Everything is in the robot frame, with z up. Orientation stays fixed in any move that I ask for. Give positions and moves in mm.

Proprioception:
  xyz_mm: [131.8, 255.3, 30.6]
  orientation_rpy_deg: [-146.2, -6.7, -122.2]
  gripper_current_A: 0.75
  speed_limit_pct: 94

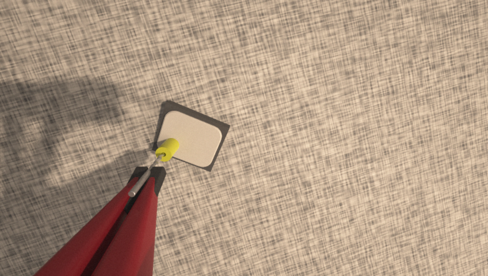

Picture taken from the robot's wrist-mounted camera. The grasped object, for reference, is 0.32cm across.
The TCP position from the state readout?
[131.8, 255.3, 30.6]

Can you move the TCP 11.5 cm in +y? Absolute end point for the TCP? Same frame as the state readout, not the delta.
[131.8, 370.3, 30.6]
